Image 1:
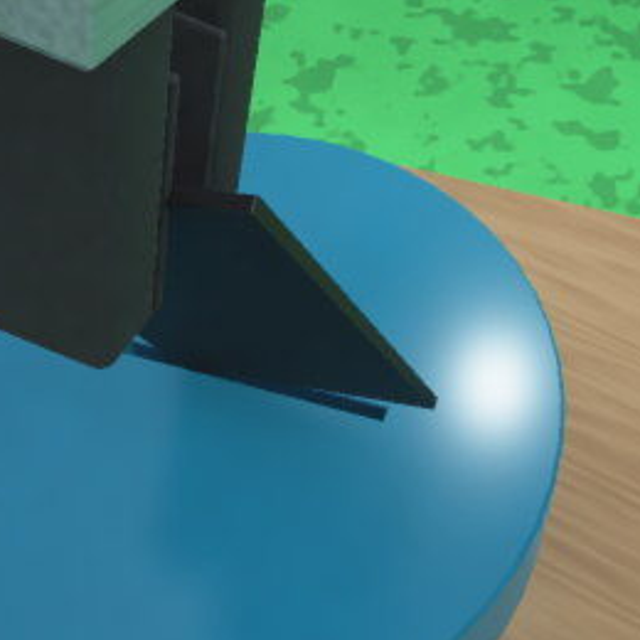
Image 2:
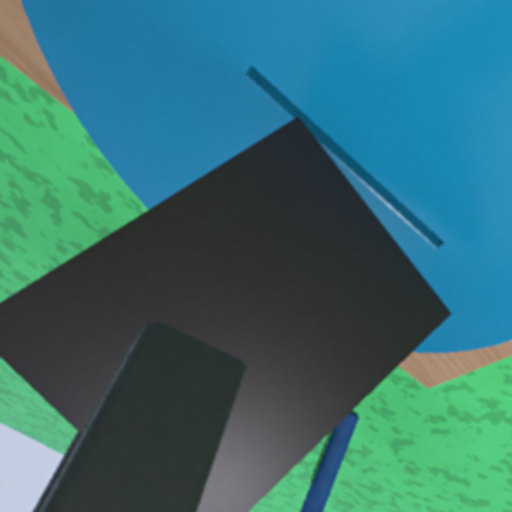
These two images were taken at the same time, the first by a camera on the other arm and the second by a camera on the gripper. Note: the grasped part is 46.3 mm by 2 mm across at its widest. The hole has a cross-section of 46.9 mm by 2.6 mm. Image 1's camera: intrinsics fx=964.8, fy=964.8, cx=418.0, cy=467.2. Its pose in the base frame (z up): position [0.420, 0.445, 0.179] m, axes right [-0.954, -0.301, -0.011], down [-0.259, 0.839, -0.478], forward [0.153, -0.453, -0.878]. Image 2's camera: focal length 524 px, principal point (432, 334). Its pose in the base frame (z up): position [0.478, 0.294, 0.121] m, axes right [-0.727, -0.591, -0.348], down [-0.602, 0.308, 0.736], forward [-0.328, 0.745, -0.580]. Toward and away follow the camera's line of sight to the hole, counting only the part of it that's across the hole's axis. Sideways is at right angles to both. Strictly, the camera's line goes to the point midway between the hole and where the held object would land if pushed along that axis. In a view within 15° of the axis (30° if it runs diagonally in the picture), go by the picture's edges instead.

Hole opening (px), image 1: (252, 379)
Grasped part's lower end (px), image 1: (303, 381)
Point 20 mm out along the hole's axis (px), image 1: (230, 304)
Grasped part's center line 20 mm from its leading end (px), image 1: (244, 332)
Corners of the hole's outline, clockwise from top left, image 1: (128, 339), (387, 407), (382, 420), (121, 351)
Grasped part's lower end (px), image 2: (377, 221)
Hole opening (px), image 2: (350, 164)
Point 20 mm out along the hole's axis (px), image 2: (298, 229)
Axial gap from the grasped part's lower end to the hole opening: 5 mm
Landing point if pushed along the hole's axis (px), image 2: (388, 204)
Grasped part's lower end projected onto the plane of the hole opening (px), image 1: (307, 399)
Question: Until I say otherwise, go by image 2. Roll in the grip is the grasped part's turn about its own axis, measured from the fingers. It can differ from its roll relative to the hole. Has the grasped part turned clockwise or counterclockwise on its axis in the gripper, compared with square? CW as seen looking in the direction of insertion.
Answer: Clockwise
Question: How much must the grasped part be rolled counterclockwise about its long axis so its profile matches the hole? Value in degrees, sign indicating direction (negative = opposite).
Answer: 1
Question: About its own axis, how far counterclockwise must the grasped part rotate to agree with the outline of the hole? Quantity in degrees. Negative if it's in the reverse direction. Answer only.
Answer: 1
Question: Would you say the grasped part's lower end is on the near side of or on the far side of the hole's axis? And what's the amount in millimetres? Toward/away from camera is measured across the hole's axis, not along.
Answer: 2 mm to the far side
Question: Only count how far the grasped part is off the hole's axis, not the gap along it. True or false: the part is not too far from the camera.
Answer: False
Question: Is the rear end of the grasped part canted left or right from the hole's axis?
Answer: Left
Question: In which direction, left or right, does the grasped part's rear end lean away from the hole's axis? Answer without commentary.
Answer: Left
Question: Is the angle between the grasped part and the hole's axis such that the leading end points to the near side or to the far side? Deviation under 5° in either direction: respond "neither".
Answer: Near side
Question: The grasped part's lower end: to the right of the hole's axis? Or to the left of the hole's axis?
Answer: Right
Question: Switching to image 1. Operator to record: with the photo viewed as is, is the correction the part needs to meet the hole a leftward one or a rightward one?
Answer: Leftward
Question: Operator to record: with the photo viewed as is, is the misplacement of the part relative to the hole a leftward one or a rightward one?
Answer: Rightward
